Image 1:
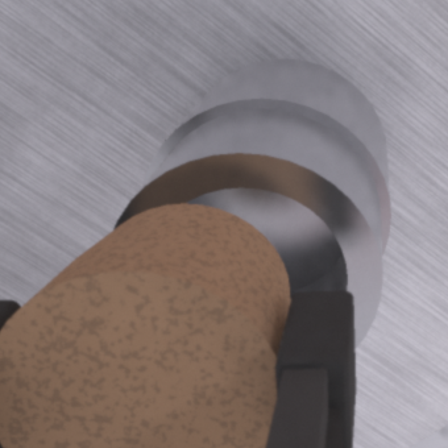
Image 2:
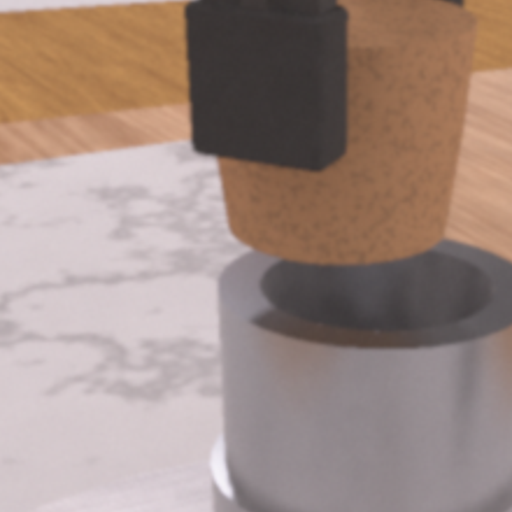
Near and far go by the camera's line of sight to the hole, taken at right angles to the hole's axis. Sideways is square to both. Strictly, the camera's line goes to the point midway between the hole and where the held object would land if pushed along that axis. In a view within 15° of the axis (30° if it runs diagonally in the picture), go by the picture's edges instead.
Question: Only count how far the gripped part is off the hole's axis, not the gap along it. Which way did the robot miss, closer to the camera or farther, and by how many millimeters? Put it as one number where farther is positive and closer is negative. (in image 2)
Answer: -4.4 mm
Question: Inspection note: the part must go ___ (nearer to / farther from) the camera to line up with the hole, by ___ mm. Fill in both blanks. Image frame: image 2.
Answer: Farther from, 4.4 mm
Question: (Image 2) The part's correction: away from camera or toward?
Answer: Away from the camera.
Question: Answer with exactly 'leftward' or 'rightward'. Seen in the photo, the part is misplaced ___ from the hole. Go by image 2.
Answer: leftward
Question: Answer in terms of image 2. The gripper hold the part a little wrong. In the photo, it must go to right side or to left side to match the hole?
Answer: Right side
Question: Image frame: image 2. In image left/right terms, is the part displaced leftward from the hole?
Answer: Yes
